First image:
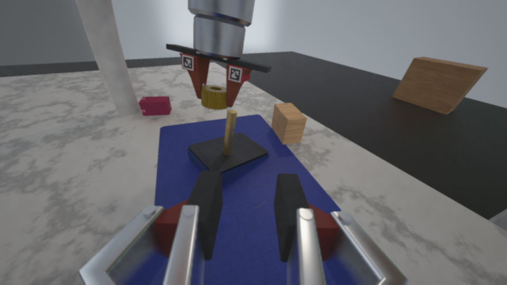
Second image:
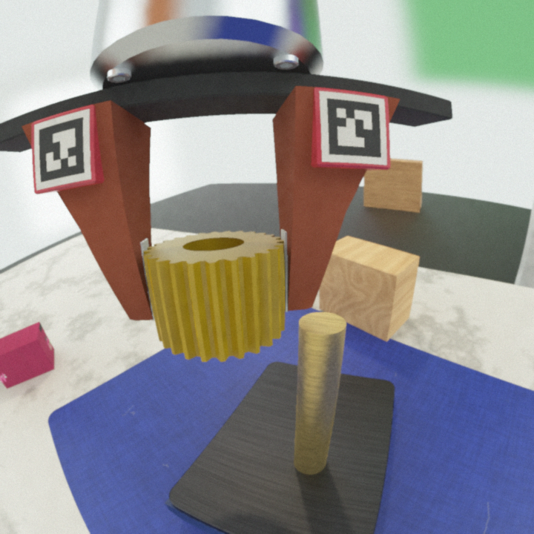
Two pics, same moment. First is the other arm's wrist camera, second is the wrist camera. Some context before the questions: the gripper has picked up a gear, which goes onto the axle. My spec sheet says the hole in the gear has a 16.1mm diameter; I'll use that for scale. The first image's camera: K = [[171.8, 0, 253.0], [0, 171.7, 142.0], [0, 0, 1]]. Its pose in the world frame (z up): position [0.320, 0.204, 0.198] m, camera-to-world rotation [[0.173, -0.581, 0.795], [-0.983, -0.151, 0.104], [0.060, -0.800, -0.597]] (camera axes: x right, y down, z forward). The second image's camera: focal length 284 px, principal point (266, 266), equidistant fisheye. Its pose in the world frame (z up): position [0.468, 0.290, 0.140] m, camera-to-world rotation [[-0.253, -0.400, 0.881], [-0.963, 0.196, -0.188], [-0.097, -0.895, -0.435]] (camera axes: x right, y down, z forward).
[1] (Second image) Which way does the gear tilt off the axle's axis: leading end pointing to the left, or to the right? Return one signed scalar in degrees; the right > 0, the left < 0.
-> 0
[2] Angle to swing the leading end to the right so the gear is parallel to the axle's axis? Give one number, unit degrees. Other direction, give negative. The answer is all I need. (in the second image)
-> 0
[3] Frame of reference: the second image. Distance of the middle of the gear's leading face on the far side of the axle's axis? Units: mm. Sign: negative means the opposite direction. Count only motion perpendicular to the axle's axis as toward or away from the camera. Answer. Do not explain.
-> 0.2
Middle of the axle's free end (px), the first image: (232, 111)
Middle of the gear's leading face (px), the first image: (214, 105)
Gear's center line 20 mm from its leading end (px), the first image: (215, 91)
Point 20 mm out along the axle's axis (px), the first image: (234, 97)
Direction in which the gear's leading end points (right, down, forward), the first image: [-0.18, 0.85, 0.49]
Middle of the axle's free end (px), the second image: (322, 322)
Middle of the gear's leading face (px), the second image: (221, 324)
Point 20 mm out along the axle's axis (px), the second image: (325, 254)
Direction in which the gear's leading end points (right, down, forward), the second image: [0.03, 0.96, 0.29]
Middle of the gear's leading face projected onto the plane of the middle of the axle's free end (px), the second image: (221, 325)
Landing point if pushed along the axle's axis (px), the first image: (214, 105)
